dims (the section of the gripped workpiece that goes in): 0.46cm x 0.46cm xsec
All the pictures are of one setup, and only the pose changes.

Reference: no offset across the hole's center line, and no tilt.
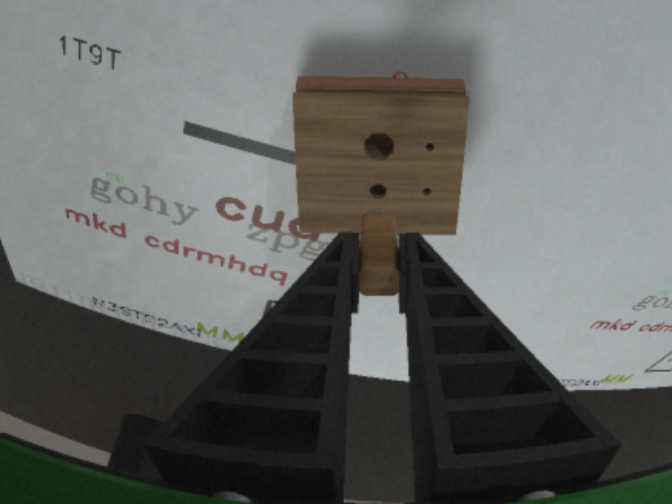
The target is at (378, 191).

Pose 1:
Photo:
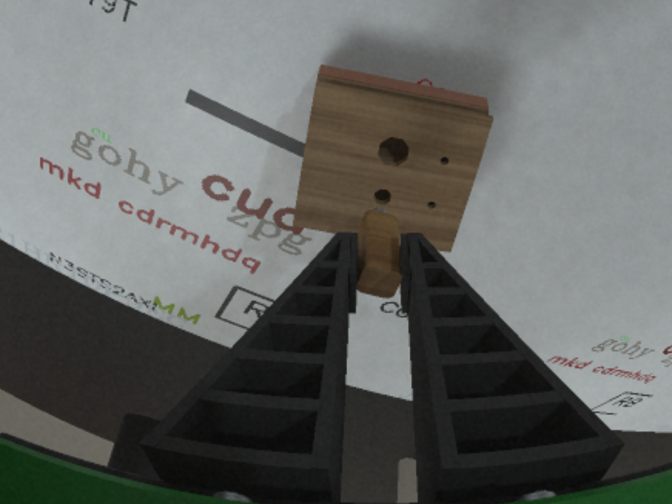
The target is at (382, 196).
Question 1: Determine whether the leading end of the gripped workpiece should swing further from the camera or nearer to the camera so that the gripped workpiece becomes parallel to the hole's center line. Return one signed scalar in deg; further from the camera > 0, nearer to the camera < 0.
0.7
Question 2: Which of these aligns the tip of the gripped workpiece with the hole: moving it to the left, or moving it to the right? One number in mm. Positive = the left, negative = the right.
-1.3
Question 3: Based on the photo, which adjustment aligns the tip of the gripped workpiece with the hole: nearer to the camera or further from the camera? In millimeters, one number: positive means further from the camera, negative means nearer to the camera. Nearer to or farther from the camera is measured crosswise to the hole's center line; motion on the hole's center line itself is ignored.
-0.6
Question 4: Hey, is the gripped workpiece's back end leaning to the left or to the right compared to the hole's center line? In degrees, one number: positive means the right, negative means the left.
0.1
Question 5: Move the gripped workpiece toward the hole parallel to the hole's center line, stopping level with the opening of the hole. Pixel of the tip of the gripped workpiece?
(378, 198)

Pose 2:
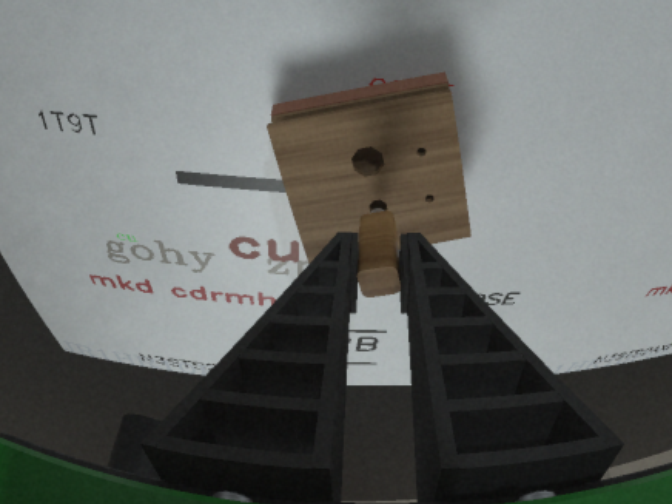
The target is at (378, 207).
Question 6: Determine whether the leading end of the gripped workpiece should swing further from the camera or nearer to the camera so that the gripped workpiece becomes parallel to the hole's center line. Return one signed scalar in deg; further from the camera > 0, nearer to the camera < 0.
0.0
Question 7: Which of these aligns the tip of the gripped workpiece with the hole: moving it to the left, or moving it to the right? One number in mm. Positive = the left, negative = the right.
0.0
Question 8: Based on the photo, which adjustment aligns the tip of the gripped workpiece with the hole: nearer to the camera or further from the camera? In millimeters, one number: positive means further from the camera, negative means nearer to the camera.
0.0
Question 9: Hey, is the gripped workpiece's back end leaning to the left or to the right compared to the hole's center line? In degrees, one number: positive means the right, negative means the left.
0.0
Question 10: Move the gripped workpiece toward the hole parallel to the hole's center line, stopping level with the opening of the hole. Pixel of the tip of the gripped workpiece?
(378, 207)

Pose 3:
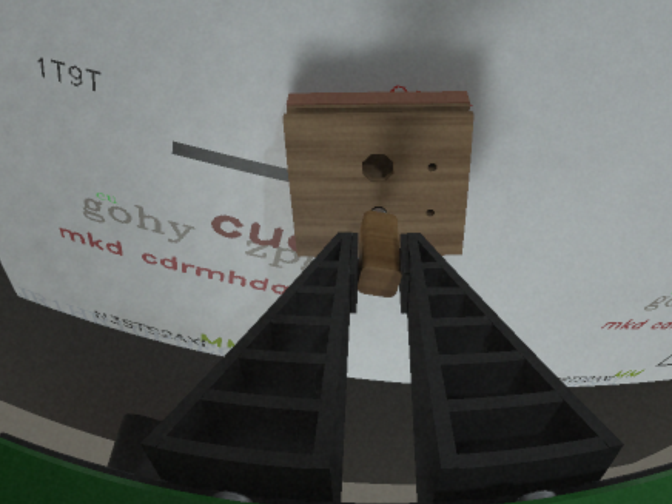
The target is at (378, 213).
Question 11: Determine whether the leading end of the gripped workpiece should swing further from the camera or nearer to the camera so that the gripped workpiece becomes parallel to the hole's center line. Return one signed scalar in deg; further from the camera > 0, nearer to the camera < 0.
-2.2
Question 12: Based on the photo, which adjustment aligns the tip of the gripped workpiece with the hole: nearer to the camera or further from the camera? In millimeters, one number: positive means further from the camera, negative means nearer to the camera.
1.6
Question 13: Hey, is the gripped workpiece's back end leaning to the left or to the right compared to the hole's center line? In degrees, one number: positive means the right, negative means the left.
0.0
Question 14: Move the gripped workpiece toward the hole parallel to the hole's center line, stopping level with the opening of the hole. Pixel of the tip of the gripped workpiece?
(378, 209)

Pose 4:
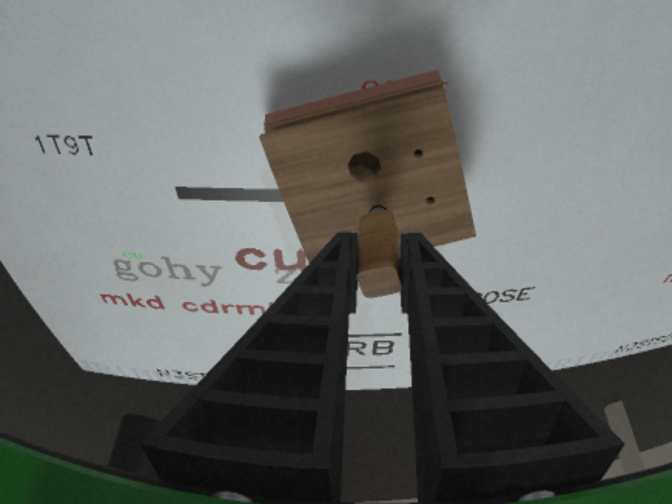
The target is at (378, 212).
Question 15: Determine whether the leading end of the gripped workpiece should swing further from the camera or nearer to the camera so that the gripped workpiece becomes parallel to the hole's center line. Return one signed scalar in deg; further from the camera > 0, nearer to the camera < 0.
0.3
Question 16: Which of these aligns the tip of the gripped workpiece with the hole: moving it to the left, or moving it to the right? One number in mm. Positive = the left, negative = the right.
0.0
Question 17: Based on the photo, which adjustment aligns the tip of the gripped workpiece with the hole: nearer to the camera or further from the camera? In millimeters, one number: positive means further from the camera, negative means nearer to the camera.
0.0
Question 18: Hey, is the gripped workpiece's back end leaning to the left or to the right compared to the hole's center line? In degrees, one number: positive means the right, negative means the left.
-0.1
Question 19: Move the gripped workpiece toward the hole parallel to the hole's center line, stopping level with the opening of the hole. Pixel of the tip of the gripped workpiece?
(378, 212)

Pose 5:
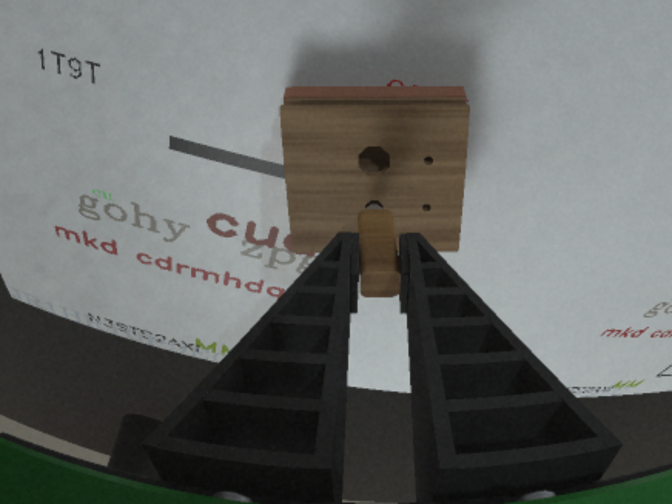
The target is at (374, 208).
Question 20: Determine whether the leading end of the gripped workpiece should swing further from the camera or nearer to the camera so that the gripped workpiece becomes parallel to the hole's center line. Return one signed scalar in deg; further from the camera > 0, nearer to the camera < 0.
4.2
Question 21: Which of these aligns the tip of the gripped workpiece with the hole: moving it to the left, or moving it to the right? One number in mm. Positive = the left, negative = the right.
-0.1
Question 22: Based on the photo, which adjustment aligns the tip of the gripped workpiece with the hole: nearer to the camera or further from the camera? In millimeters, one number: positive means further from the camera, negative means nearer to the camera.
1.1
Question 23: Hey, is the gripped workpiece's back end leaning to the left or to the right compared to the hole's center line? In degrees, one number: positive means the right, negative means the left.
2.9
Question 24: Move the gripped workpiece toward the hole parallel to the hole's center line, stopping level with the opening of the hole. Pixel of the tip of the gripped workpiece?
(373, 204)

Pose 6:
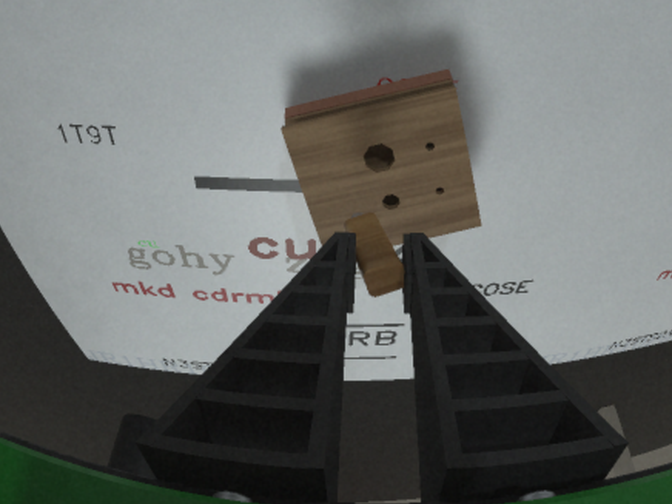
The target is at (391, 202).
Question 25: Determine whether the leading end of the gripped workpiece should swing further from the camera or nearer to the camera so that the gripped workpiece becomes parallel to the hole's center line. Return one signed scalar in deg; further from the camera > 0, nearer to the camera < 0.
-3.6
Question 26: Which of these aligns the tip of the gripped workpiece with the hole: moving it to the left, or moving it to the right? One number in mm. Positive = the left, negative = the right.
-9.4
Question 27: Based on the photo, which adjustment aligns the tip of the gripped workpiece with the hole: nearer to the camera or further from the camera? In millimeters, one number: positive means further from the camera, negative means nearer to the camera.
0.4
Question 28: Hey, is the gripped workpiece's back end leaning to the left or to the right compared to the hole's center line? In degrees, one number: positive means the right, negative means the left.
14.0
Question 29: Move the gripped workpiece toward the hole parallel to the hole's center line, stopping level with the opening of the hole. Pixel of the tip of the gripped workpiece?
(358, 200)
